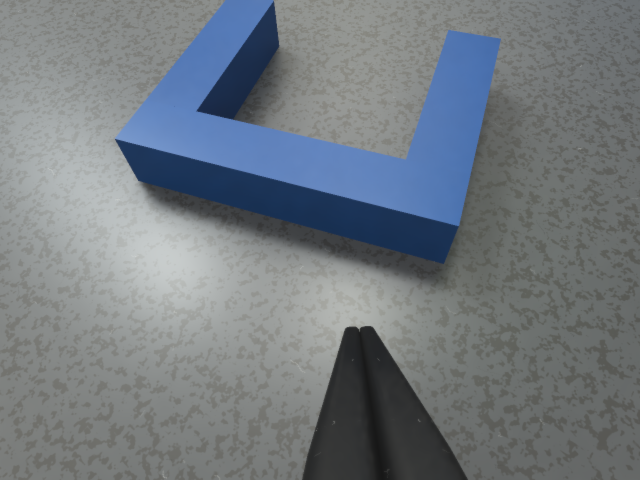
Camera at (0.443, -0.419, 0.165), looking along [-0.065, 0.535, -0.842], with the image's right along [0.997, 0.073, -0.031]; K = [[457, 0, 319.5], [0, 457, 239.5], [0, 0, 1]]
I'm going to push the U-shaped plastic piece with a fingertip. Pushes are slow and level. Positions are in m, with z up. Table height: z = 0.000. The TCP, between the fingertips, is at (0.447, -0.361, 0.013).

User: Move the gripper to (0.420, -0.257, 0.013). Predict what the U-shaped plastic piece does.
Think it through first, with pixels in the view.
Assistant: The push goes from (359, 337) to (306, 122).
In the view, it goes mostly up.
The center of mass is at (312, 127).
The push's line passes through the center of mass.
Pushing up, through the center of mass, slides it with almost no turn.
Answer: It slides along with almost no turn.
